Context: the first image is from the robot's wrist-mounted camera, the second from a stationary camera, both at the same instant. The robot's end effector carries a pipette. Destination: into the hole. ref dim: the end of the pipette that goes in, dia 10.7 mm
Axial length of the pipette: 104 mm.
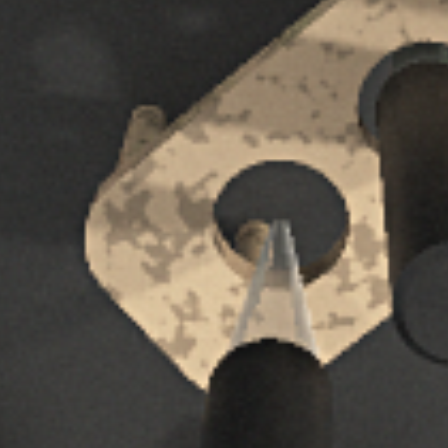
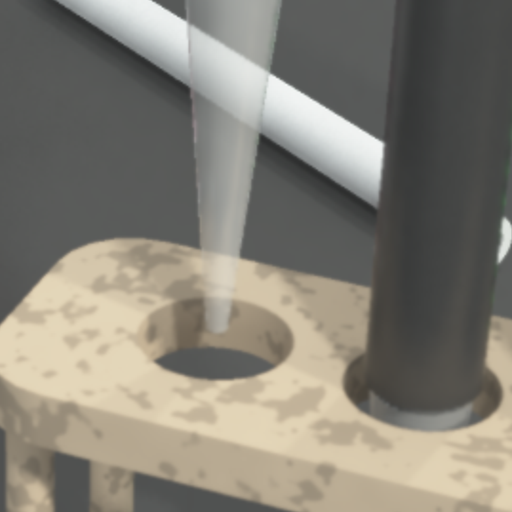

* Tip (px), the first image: [279, 227]
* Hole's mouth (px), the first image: [280, 225]
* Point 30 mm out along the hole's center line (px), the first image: [274, 327]
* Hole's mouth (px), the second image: [215, 337]
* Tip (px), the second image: [216, 327]
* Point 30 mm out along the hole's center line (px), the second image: [228, 75]
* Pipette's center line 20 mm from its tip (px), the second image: [225, 155]
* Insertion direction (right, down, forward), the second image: [-0.05, 0.86, 0.50]
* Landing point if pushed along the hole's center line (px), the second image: [216, 337]
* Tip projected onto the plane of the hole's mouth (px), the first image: [279, 224]
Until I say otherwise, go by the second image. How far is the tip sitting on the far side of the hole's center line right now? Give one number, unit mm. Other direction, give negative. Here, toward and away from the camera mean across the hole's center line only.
0
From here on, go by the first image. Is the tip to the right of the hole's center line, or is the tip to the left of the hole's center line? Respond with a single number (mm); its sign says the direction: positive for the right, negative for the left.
0
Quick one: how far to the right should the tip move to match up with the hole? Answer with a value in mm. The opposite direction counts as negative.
0
